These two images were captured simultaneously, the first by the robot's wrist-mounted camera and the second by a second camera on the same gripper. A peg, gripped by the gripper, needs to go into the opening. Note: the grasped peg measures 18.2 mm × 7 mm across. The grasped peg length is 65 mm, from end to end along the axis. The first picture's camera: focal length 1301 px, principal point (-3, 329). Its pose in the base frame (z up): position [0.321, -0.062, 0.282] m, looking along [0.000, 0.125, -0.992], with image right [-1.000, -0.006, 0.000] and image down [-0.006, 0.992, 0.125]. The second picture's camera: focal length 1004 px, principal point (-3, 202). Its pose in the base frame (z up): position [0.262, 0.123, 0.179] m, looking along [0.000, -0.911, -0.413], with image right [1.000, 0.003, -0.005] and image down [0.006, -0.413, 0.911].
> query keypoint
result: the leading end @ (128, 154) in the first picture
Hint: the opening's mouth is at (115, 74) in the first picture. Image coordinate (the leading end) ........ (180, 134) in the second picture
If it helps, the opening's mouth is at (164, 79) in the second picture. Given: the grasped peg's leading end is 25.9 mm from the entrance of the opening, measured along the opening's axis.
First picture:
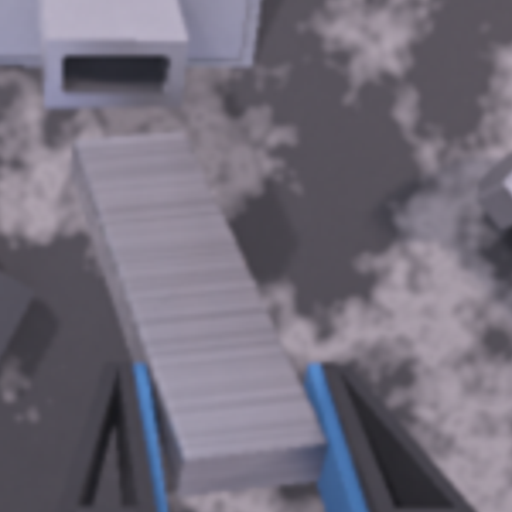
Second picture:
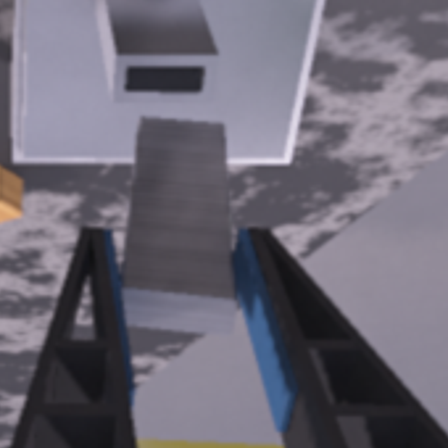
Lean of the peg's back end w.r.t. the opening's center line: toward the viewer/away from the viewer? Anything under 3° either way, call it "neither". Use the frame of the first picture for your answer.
away
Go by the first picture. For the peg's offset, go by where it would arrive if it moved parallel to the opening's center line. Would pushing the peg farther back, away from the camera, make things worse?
Yes
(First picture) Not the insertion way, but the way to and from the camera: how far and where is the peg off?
1 mm too far from the camera
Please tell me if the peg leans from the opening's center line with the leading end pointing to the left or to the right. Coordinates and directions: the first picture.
left
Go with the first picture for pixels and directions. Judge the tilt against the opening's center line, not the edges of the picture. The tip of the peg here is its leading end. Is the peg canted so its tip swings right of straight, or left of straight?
Left
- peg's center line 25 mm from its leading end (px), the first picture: (169, 257)
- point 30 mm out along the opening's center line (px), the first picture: (128, 160)
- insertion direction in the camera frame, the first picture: [0.00, -0.60, 0.80]
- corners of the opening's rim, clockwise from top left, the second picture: (126, 65), (206, 65), (202, 93), (123, 92)
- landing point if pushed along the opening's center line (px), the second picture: (164, 74)
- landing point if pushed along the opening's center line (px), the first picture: (116, 80)
